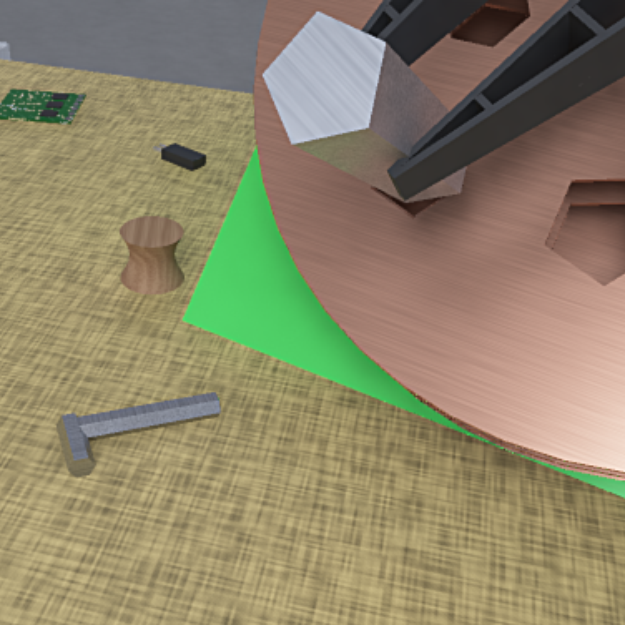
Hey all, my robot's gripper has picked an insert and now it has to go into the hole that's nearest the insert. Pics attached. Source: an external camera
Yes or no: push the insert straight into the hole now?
No. Swing the insert's rear end 9° right and 9° farther from the camera, pivoting on its tip. Roll it 28° counterclockwise, as seen from its rear end. Move the insert 5 mm left and 4 mm farther from the camera. Then push it straight in.

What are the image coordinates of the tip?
(429, 160)

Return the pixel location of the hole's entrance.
(416, 172)

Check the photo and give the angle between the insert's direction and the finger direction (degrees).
102

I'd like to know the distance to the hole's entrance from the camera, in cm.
29.9 cm

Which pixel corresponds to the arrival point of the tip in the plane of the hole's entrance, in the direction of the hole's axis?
(435, 177)
